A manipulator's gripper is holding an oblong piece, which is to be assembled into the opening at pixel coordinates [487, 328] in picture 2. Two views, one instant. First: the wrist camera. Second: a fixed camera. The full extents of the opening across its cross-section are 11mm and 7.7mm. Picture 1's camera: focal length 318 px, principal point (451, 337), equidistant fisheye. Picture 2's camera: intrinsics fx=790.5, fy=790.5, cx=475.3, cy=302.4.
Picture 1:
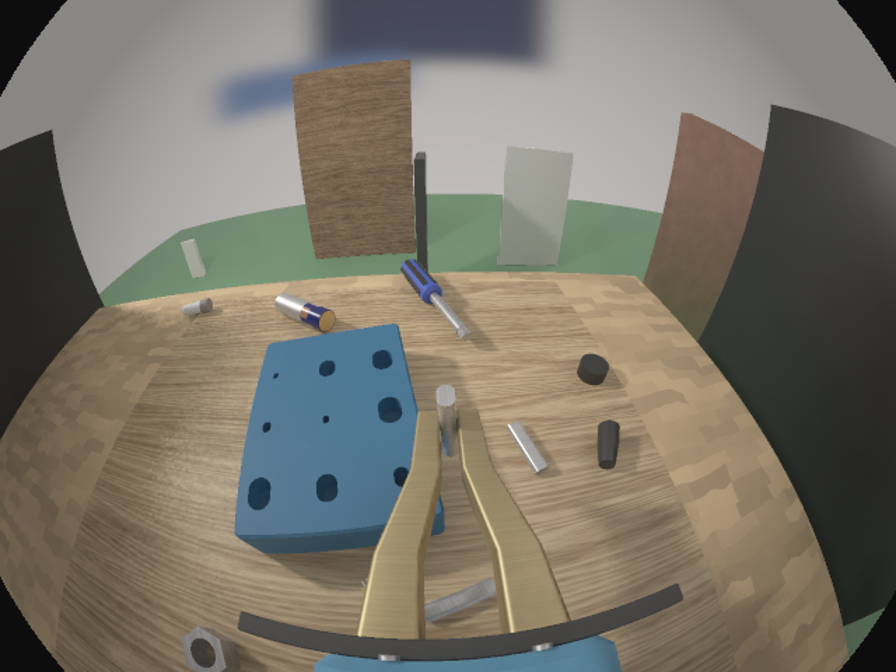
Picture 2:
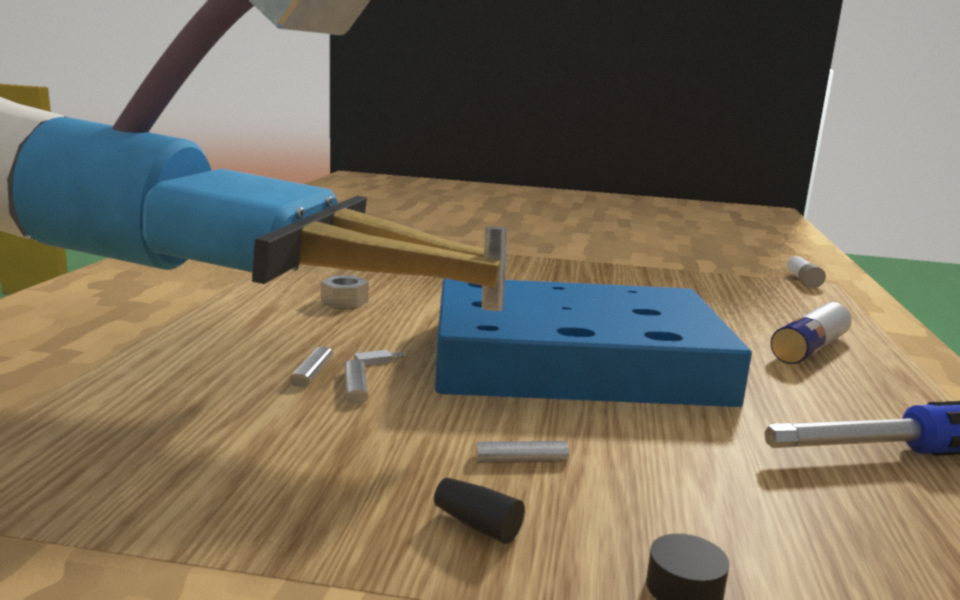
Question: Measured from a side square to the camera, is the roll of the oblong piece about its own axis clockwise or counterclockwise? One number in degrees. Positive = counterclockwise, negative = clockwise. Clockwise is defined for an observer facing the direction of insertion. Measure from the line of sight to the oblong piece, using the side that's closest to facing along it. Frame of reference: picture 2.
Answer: -9
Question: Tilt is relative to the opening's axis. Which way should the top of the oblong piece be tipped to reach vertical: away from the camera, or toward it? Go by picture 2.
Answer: toward
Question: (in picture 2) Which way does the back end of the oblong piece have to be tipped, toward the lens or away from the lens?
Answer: Toward the lens
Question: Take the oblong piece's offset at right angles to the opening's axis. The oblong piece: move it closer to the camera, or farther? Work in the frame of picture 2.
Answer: Farther
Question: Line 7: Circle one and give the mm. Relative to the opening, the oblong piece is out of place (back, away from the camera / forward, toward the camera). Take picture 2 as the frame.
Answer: Forward, toward the camera, 23.6 mm
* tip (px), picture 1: (450, 447)
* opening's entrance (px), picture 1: (402, 476)
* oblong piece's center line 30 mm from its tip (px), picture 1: (446, 405)
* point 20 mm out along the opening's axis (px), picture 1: (396, 455)
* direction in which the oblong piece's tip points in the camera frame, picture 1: [0.05, 0.76, 0.64]
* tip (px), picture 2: (492, 308)
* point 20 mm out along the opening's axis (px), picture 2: (490, 288)
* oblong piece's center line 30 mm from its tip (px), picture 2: (495, 241)
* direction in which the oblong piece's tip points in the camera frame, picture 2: [-0.04, 0.97, 0.24]
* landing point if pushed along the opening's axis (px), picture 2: (490, 345)
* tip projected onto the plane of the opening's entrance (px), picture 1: (450, 465)
